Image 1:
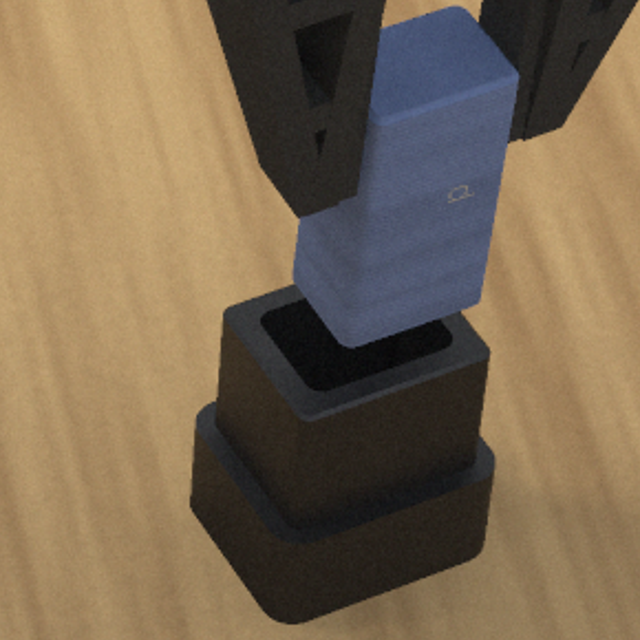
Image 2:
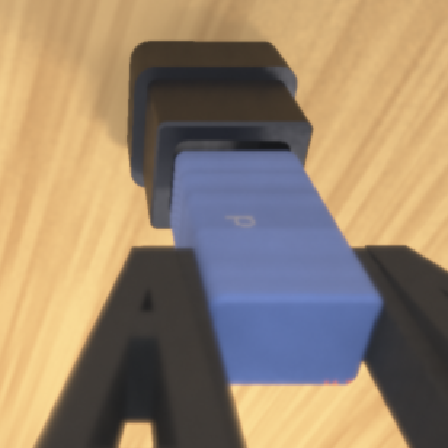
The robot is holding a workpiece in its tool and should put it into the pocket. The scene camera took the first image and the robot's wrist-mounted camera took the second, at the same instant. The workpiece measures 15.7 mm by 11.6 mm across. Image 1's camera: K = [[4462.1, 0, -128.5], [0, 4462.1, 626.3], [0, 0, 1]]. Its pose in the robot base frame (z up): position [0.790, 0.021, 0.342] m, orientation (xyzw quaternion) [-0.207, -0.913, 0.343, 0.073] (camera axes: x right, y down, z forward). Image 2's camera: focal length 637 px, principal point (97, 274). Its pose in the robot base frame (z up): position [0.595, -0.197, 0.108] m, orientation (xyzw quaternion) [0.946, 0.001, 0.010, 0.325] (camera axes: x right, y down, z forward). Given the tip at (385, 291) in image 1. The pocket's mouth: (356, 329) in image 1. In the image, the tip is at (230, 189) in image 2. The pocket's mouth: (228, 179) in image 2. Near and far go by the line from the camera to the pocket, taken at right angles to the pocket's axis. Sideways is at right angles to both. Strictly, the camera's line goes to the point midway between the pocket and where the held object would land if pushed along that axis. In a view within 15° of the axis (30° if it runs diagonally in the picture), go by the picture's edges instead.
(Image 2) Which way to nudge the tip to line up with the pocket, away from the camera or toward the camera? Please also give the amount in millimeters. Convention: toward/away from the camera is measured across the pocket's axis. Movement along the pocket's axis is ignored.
away, 2.8 mm

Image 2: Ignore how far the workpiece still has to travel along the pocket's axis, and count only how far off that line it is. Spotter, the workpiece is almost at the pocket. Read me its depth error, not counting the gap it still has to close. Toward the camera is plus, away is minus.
+2.8 mm

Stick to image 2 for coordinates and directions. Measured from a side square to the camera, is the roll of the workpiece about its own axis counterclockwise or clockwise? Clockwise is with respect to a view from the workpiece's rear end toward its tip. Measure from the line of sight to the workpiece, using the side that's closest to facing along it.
clockwise

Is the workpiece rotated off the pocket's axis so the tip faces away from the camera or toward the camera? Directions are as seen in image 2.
away

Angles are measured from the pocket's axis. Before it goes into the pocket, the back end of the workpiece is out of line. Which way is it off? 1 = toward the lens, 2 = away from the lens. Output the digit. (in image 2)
1
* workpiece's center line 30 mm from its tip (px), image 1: (419, 65)
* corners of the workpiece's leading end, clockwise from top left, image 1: (294, 278), (423, 234), (476, 304), (346, 349)
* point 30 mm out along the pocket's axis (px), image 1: (380, 104)
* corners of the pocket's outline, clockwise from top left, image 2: (174, 140), (293, 140), (276, 215), (168, 215)
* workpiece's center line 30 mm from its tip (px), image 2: (286, 341)
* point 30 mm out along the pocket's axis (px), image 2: (278, 319)
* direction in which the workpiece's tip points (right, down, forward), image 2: [-0.01, -0.59, 0.81]
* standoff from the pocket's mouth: 7.0 mm
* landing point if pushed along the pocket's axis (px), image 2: (221, 164)
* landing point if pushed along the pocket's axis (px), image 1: (379, 342)

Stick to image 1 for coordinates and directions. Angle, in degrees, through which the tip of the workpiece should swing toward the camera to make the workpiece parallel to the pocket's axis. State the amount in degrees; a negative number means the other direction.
+1

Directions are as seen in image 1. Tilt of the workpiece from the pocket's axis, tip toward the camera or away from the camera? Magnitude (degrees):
away, 1°
